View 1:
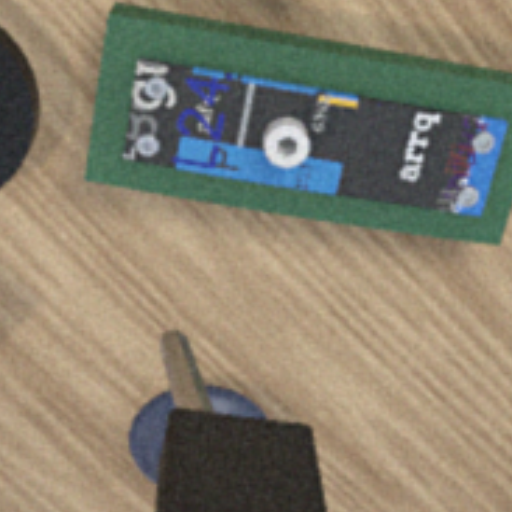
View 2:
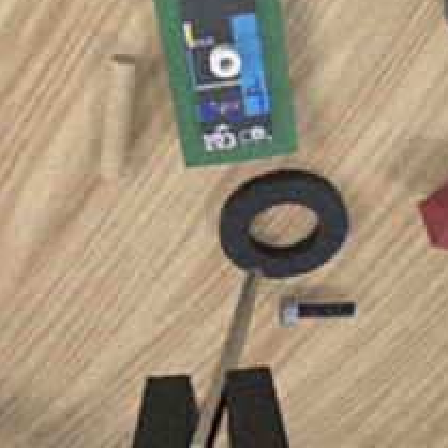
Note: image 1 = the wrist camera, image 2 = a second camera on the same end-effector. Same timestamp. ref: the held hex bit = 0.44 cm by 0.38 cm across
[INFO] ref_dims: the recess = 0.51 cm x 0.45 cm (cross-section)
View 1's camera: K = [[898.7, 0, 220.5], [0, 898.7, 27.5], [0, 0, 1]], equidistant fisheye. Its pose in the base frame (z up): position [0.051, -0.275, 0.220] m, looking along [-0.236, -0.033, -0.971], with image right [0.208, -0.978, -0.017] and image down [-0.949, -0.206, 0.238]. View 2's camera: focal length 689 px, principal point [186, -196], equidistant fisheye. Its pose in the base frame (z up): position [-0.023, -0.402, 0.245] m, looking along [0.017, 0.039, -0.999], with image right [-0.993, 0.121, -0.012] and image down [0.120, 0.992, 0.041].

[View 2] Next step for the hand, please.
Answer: Tilt the held hex bit's tail end 11 deg right and 9 deg farther from the camera, pivoting on its tip. Shift the held hex bit 1.4 mm left and 21.2 mm closer to the camera. Then slide it straight in.
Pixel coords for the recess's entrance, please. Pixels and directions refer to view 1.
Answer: [287, 147]
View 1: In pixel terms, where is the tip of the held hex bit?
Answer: [172, 341]
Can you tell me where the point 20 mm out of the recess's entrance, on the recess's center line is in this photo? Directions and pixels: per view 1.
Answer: [292, 181]
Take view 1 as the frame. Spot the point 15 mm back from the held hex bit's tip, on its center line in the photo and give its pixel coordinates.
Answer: [187, 387]
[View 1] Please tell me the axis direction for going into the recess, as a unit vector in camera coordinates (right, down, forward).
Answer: [0.02, -0.24, 0.97]
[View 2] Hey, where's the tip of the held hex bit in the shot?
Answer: [254, 273]
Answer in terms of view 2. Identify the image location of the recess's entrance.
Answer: [226, 64]
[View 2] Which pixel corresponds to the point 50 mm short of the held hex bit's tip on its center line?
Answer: [214, 405]
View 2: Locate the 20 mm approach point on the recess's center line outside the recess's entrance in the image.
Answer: [228, 89]
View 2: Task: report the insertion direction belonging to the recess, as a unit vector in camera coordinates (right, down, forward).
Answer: [0.01, -0.04, 1.00]
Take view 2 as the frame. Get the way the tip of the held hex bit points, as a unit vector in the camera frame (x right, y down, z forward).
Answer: [0.23, 0.09, 0.97]
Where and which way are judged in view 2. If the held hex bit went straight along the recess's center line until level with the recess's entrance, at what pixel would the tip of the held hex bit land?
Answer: [235, 116]
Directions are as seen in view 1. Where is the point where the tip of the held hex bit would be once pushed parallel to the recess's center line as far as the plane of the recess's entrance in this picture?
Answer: [197, 134]
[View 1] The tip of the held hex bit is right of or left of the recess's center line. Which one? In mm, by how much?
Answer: Left, 20.9 mm
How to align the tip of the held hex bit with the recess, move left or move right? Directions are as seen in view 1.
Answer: Right
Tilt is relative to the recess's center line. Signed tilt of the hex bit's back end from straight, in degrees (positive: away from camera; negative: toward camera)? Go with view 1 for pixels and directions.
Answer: -9°
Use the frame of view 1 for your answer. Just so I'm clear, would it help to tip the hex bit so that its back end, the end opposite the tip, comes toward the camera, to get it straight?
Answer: No
